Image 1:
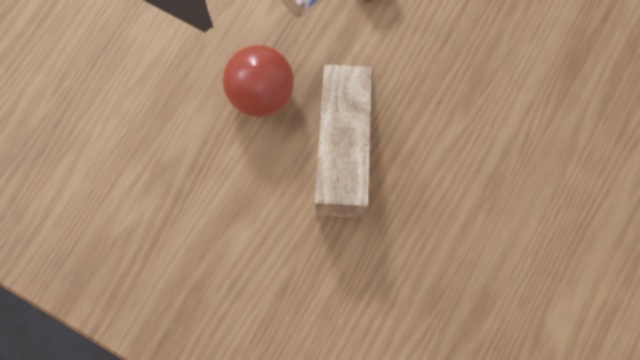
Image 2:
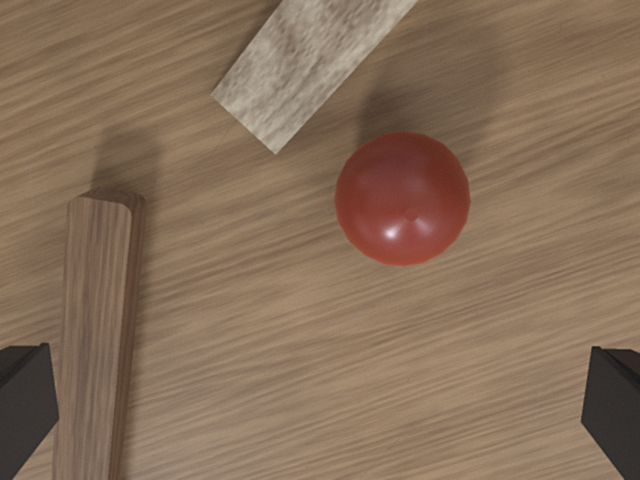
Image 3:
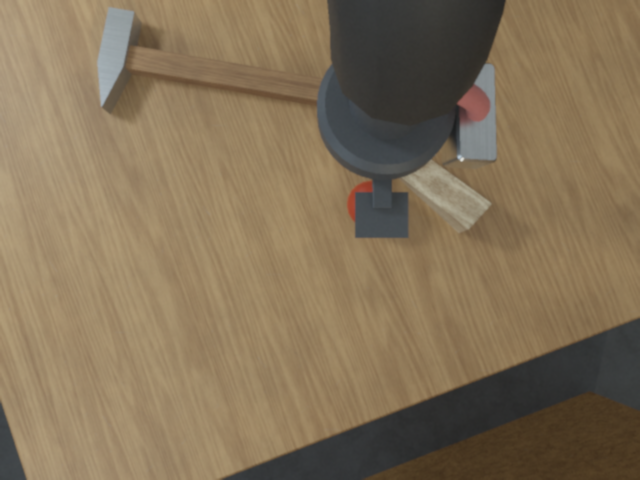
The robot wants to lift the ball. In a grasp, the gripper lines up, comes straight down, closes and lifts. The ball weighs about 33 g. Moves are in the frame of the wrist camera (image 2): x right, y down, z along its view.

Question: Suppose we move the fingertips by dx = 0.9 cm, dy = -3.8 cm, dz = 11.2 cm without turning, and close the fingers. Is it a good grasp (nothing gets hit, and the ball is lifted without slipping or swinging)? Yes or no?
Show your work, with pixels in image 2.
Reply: Open fingertips: (221, 203) and (467, 204)
Their height above the table: 1.4 cm
Way in: clear.
The fingers overlap it by 3.3 cm from their tips.
Width at the pads: 4.6 cm
Once gripped, the pads press on it head-on.
Weight: about 33 g
Center of mass: (401, 199), 0.4 cm horizontally from the middle of where it's gripped
The pads can hold that.
Answer: Yes
